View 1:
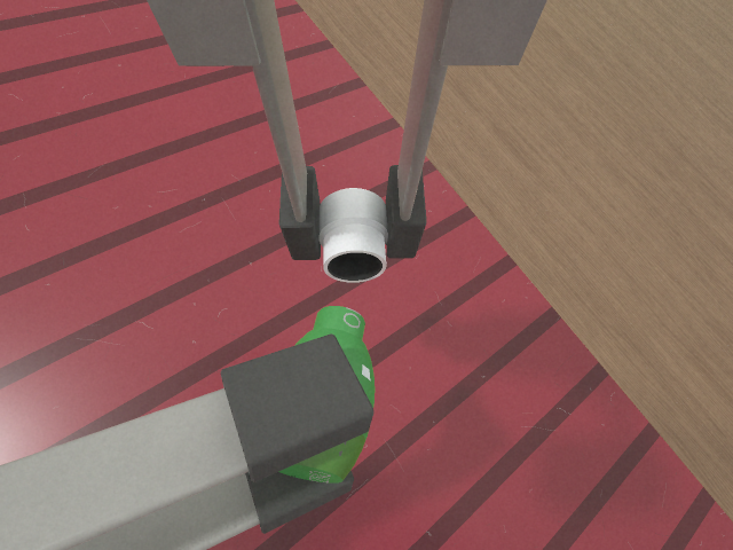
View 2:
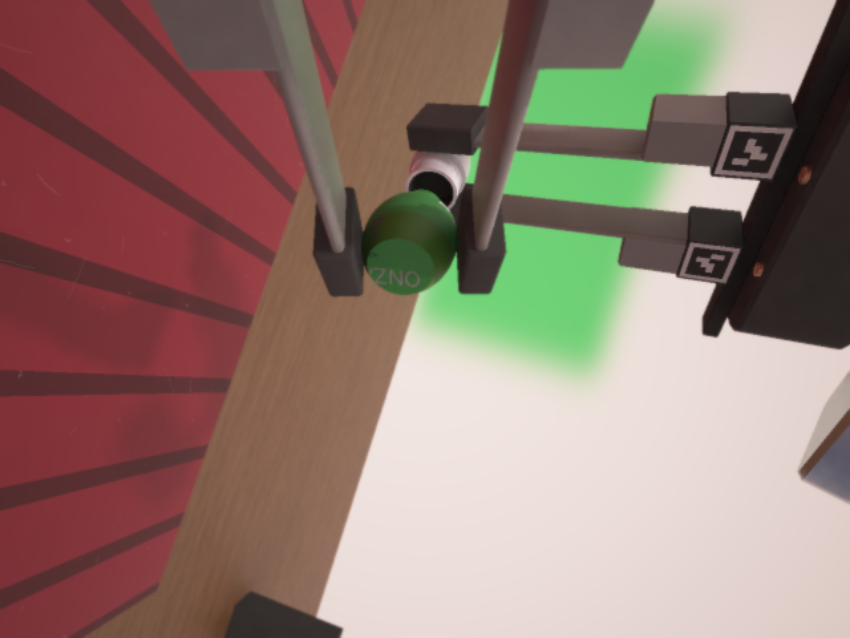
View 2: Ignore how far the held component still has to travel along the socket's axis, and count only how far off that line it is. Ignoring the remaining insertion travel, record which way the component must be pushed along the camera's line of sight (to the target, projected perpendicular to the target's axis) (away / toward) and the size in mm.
Away, 4.7 mm
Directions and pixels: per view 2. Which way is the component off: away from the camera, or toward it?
toward
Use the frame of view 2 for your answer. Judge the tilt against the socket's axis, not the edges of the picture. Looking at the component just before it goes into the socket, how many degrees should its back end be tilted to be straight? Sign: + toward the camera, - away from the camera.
-13°
